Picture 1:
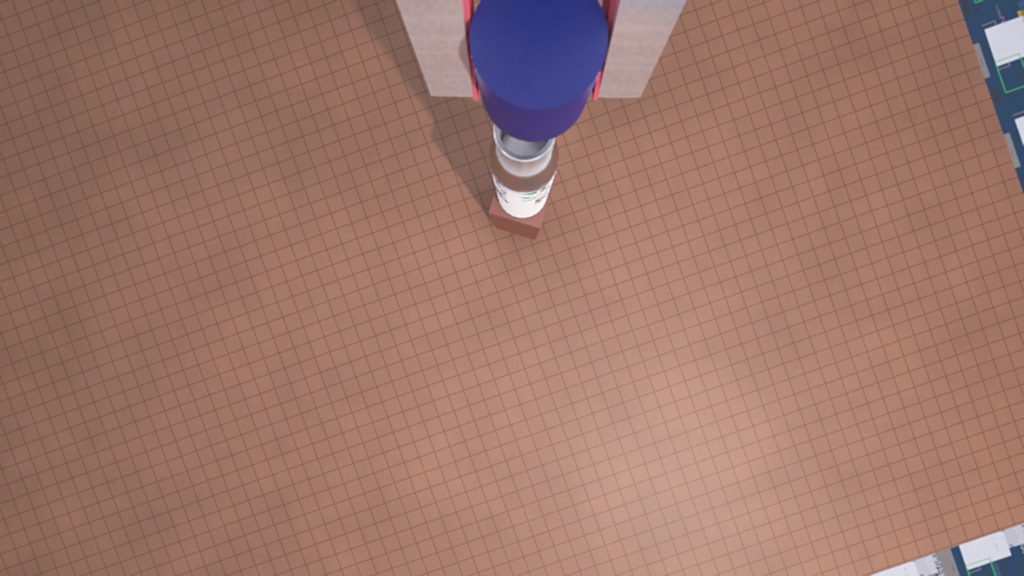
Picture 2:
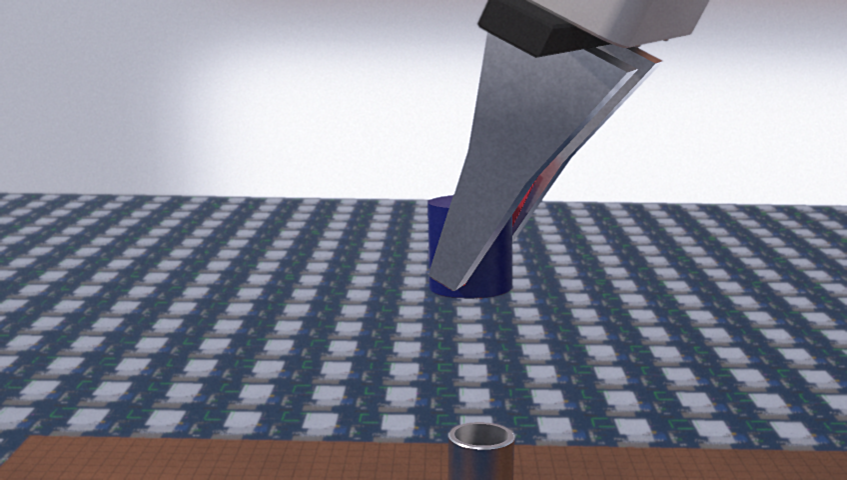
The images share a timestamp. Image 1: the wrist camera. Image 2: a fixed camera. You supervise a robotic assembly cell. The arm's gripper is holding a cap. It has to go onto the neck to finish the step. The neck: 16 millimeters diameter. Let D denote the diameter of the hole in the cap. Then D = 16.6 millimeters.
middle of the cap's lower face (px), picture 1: [534, 87]
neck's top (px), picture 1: [525, 129]
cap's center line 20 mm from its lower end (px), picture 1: [538, 40]
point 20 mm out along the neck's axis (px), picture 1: [526, 102]
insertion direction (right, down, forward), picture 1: [0.01, -0.02, 1.00]
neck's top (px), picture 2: [481, 434]
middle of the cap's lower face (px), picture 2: [471, 288]
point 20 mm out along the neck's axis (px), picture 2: [483, 355]
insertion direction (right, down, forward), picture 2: [-0.01, 0.97, 0.22]
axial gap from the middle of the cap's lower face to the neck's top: 36.5 mm
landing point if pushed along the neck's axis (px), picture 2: [468, 434]
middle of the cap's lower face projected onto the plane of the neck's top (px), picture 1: [530, 141]

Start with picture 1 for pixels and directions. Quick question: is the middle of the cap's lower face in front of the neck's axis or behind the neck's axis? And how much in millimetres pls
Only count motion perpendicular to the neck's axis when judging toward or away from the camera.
in front, 2.9 mm

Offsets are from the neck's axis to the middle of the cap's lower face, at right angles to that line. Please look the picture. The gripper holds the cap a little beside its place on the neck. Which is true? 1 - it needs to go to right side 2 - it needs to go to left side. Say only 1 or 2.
2

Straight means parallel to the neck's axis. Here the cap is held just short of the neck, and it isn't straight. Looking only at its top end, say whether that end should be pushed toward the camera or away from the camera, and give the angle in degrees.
Away from the camera, 2°

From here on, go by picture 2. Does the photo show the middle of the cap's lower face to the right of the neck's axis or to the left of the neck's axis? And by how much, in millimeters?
left, 3.3 mm

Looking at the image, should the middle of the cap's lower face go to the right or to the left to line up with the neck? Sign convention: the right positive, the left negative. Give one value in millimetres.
3.3

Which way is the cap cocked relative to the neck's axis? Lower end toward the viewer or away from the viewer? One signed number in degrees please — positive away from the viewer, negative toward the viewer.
-1
